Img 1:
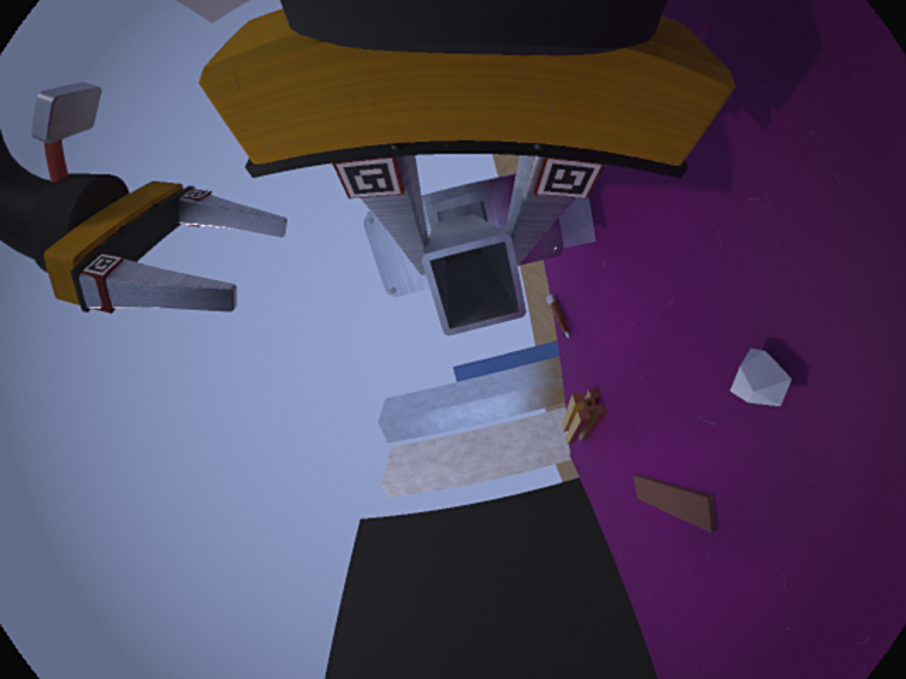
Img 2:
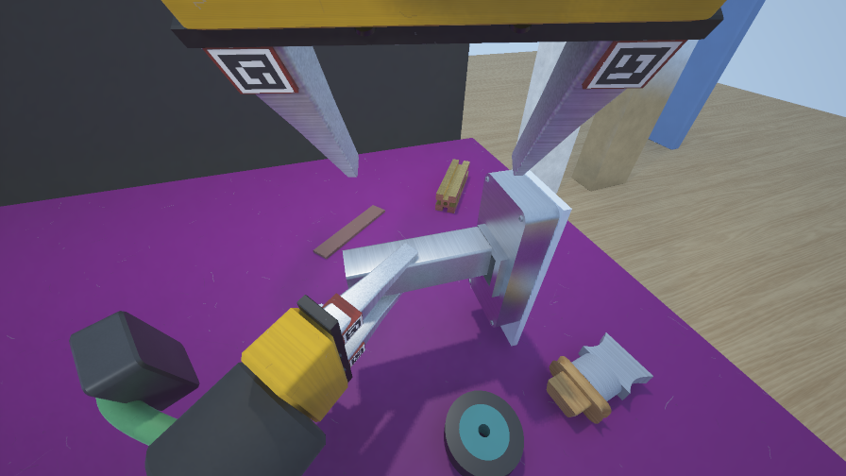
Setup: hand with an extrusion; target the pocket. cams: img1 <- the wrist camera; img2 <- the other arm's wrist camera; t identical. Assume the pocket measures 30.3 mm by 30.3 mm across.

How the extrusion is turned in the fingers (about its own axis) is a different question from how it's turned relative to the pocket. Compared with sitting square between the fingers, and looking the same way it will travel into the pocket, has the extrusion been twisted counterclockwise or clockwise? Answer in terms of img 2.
counterclockwise
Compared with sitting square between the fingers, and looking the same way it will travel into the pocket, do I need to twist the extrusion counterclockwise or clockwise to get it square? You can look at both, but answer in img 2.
clockwise
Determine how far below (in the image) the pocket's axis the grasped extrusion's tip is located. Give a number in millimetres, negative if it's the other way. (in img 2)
-9.0
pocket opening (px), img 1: [465, 228]
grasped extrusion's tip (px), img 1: [459, 240]
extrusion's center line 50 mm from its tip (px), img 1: [464, 254]
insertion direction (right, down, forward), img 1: [-0.03, -0.42, 0.91]
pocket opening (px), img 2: [484, 261]
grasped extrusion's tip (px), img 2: [481, 250]
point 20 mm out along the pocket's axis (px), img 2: [461, 265]
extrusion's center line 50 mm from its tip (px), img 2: [423, 261]
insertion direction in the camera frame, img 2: [0.96, -0.17, 0.22]
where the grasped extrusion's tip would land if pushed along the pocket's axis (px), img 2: [482, 250]
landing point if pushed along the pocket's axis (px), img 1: [459, 240]
